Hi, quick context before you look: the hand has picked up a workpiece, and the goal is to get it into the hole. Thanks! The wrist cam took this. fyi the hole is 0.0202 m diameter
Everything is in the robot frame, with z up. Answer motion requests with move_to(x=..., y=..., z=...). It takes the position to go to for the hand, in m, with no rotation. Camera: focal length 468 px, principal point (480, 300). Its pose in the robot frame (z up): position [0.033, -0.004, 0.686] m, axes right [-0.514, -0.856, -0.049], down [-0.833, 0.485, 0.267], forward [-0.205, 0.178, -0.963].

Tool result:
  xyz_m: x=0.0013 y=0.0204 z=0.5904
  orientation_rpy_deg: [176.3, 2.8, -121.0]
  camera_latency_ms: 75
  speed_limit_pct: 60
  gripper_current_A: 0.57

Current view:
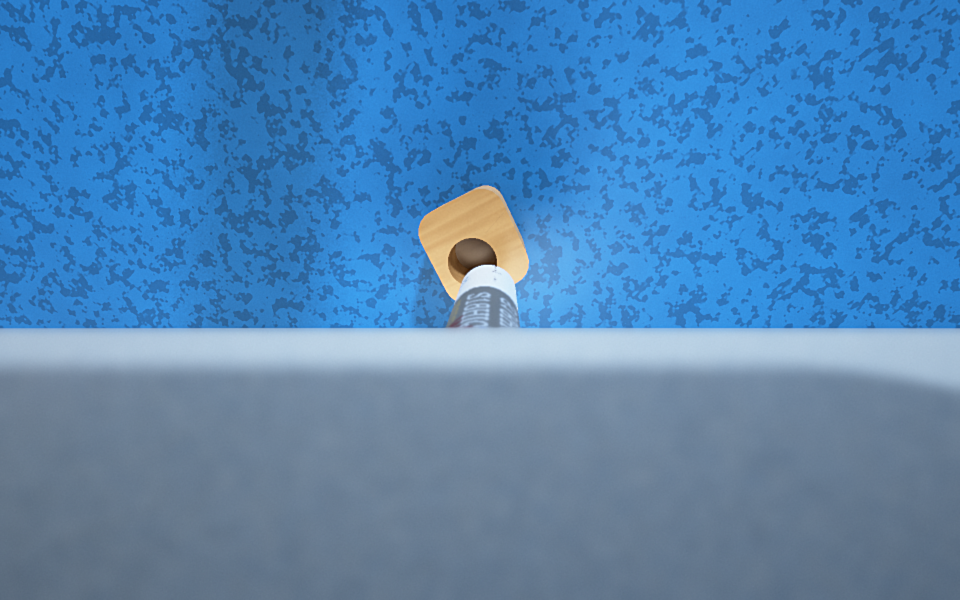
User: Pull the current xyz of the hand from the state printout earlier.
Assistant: x=0.0013 y=0.0204 z=0.5904
